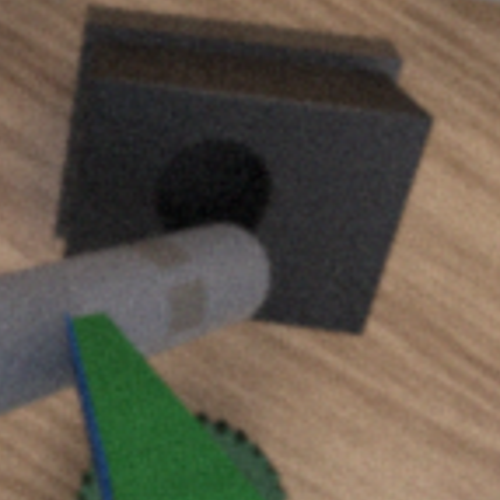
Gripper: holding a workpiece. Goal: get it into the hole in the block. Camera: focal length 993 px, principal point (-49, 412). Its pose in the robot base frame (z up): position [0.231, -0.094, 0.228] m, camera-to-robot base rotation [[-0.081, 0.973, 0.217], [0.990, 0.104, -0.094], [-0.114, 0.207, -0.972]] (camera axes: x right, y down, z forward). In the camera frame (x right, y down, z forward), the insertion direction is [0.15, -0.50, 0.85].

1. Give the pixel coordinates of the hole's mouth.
(212, 198)

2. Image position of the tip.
(221, 274)

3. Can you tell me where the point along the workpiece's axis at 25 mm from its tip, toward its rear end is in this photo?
(142, 299)

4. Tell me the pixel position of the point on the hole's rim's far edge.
(223, 247)

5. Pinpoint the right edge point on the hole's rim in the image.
(268, 182)

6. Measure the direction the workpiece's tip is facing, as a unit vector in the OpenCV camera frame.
[0.65, -0.24, 0.72]

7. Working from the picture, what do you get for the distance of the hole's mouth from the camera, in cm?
18.6 cm

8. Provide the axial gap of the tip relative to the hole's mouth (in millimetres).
19.6

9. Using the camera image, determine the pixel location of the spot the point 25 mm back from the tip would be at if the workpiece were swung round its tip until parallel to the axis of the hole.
(236, 341)

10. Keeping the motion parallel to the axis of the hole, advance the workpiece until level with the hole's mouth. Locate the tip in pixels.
(212, 233)

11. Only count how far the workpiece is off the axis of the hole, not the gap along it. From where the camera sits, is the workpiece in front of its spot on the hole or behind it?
behind

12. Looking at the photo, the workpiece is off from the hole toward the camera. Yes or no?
No

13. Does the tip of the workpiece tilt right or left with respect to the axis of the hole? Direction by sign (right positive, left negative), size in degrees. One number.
27

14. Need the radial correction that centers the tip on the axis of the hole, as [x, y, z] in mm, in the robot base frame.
[-6.2, -1.1, 2.0]

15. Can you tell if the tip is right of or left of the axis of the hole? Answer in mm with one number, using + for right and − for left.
-1.4

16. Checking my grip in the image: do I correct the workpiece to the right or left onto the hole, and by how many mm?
Right, 1.4 mm

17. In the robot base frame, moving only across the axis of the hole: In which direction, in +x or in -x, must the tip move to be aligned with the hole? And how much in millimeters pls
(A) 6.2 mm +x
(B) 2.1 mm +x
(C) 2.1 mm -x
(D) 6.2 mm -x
D

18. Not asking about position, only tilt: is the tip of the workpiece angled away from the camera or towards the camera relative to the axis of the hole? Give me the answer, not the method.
Away

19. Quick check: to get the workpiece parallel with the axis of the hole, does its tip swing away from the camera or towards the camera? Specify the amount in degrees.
21 degrees towards

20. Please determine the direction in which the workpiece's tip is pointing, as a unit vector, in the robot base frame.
[-0.13, 0.56, -0.82]
